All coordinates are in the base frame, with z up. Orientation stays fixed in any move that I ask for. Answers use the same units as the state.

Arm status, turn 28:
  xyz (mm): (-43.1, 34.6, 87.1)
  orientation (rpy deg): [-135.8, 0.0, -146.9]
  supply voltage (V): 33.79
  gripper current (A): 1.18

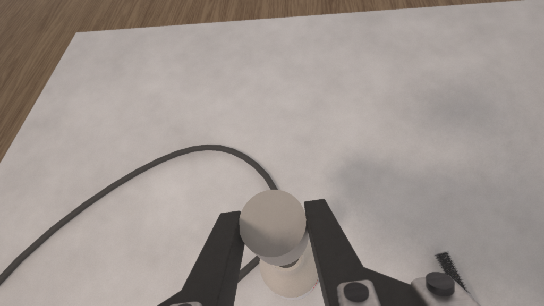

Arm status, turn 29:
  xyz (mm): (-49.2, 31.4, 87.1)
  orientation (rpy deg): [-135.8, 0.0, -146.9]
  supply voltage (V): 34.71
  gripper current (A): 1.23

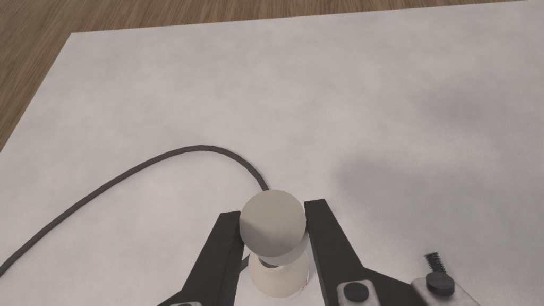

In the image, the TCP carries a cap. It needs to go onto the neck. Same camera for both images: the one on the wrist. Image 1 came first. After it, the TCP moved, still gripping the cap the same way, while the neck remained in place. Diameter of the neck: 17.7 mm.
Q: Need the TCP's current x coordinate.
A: -49.2 mm

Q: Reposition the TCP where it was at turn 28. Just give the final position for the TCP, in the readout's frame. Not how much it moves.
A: (-43.1, 34.6, 87.1)

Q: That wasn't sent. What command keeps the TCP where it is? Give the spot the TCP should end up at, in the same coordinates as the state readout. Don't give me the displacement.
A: (-49.2, 31.4, 87.1)
